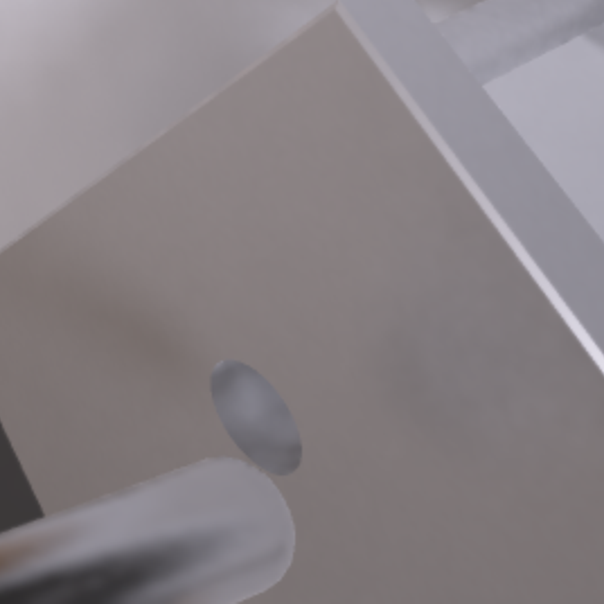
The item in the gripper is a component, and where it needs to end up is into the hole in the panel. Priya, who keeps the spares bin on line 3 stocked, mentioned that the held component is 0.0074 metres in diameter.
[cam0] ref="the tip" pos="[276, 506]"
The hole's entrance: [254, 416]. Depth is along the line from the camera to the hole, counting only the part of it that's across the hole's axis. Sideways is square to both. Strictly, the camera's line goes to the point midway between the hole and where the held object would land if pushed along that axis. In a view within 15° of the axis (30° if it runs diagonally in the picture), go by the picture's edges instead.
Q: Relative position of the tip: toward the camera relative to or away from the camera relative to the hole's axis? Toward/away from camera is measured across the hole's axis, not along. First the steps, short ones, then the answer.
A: Tip at [276, 506], hole at [254, 416]
Gap along the axis ≈ 8.4 mm
Pushed straight in, it lands at [358, 447]
Its miss has a component of 67.2 px toward the camera
Scale that way ≈ 8.43 px/mm
Offset = 67.2 / 8.43 = 8.0 mm
Final answer: toward
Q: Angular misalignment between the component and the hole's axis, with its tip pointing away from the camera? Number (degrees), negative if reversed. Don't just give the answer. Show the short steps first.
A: If it were straight, the component would be seen about 55° from end-on
It's seen about 57° from end-on
Its tail end leans 57 - 55 = 2° away from the camera, so its tip points toward the camera
Final answer: -2
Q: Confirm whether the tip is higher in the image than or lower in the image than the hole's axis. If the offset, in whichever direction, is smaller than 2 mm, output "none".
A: lower
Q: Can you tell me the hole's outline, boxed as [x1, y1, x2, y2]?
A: [210, 359, 301, 475]
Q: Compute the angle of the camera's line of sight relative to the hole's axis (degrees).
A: 54°
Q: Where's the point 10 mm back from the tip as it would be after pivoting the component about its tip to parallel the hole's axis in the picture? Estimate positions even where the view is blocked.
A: [166, 584]
